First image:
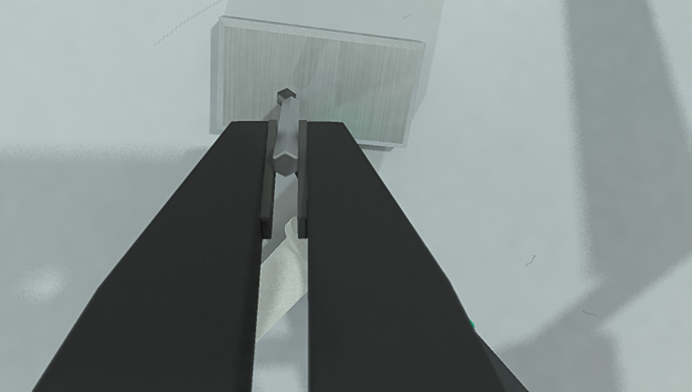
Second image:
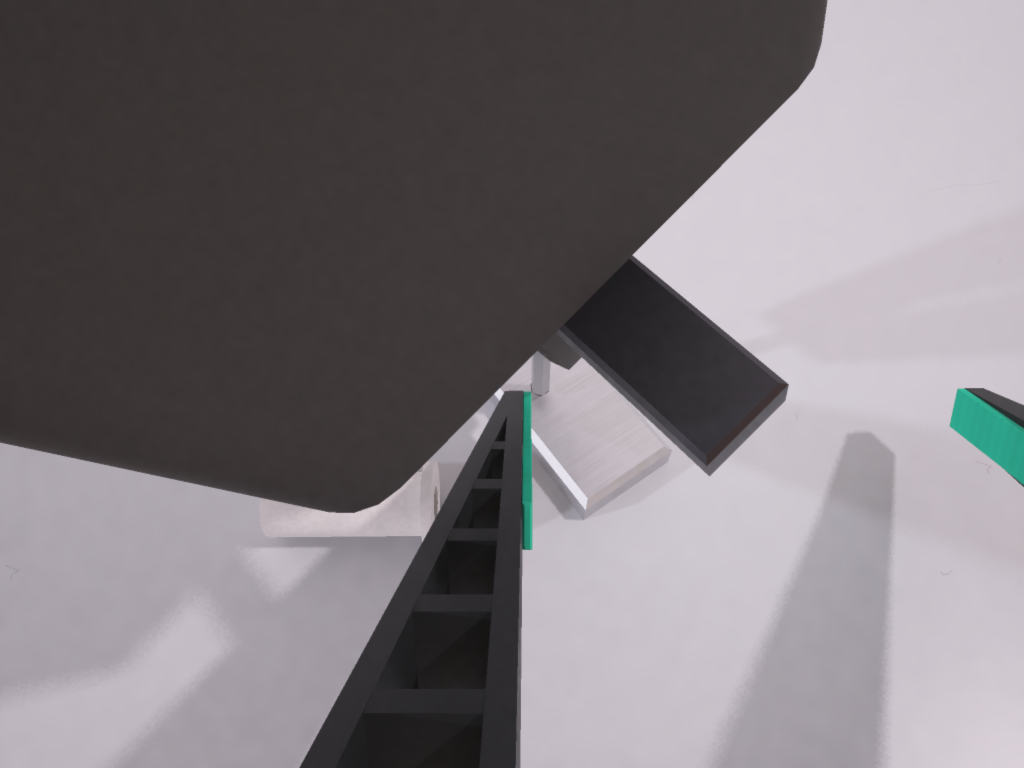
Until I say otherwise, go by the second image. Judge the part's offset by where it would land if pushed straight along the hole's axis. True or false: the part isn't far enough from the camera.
True

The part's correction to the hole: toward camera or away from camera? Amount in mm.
Away from camera, 1.4 mm.

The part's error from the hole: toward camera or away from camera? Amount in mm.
Toward camera, 1.4 mm.

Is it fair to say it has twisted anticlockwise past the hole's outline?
Yes
